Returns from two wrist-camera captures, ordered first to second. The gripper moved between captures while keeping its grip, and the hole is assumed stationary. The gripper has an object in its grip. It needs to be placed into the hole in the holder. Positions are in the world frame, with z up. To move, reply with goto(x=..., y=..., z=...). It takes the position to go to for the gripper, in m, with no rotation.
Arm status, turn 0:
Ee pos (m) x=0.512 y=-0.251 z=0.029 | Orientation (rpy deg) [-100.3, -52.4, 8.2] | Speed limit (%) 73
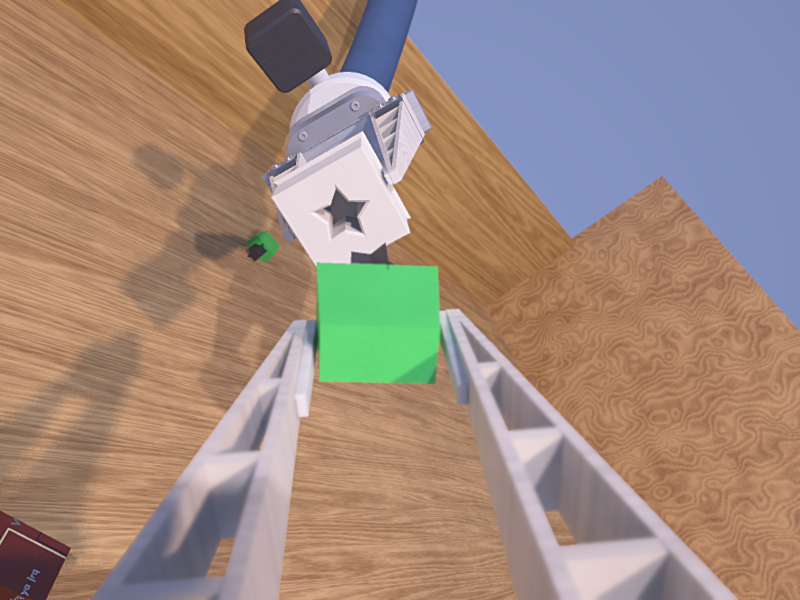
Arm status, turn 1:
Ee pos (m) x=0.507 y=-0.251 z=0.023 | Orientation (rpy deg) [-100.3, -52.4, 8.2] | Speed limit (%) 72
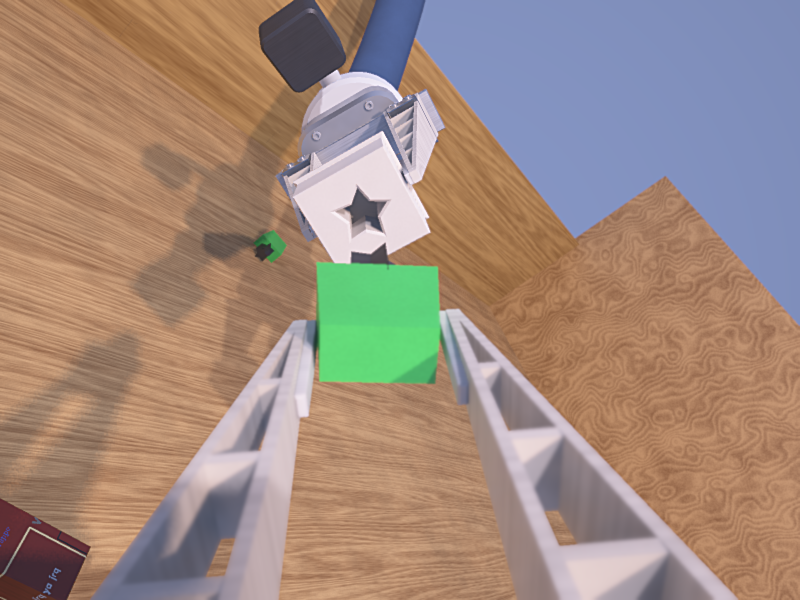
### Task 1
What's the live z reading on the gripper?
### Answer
0.023

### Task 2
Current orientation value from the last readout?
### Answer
[-100.3, -52.4, 8.2]

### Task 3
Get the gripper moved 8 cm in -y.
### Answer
goto(x=0.507, y=-0.331, z=0.023)
